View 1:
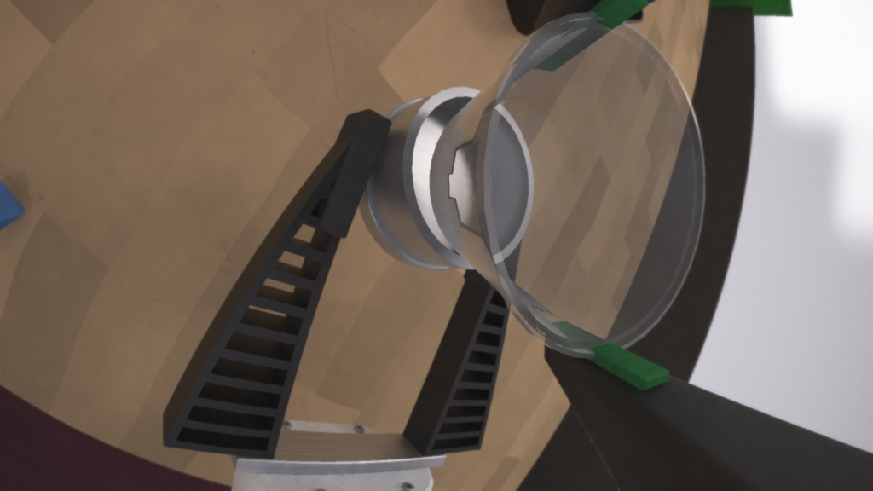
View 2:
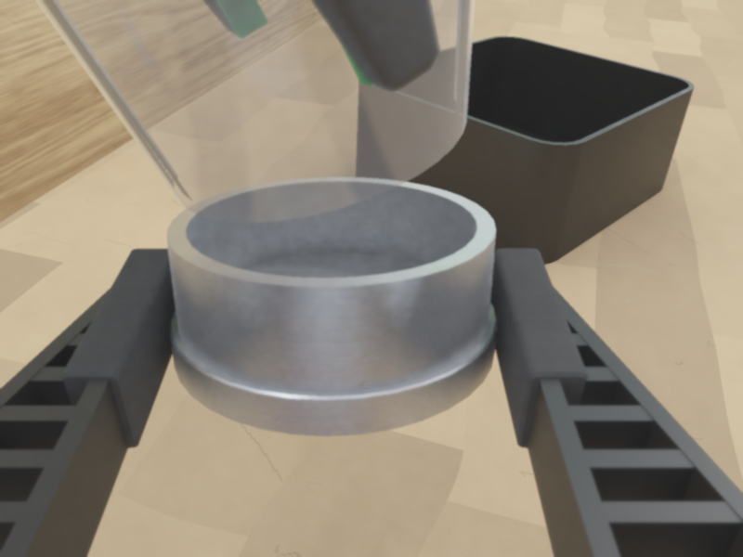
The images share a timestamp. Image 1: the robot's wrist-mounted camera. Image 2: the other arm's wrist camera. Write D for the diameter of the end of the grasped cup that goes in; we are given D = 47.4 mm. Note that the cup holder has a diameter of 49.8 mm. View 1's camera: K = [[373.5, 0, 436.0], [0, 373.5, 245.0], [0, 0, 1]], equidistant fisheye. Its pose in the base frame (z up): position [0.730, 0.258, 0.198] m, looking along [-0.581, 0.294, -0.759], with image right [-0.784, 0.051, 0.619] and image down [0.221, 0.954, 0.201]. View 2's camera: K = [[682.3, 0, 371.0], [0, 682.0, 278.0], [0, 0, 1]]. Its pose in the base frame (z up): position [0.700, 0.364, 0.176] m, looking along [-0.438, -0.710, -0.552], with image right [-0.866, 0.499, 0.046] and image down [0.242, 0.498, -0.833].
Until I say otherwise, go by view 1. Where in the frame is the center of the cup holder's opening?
[479, 176]
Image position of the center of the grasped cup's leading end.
[510, 183]
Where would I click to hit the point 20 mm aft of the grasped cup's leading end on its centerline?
[562, 184]
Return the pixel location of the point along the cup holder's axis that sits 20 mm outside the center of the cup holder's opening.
[533, 169]
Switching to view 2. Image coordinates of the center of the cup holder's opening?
[332, 220]
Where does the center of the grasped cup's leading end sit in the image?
[317, 142]
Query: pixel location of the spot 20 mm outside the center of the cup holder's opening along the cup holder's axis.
[330, 103]
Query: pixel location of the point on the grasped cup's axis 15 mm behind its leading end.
[291, 49]
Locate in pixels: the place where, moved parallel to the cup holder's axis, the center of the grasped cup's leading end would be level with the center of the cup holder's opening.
[320, 229]
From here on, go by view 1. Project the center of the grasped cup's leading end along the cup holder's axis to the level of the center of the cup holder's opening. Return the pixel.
[472, 187]
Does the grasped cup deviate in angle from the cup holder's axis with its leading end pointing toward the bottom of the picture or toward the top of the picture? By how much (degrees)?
3.7° up
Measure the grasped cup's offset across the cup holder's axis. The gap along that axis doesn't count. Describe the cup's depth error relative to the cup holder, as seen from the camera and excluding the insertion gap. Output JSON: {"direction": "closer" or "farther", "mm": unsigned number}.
{"direction": "closer", "mm": 3.8}
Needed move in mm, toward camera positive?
-3.8 mm
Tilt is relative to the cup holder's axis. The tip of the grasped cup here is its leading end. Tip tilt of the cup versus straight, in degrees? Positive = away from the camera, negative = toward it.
+16.3°
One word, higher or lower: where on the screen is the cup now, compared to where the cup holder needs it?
lower
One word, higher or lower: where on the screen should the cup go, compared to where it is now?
higher
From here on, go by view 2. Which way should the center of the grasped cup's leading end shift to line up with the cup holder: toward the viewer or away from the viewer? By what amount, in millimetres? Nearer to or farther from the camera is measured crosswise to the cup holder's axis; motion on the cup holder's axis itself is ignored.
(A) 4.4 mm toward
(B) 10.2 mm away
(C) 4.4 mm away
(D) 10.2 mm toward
C
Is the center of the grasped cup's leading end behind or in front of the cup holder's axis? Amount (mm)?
4.4 mm in front
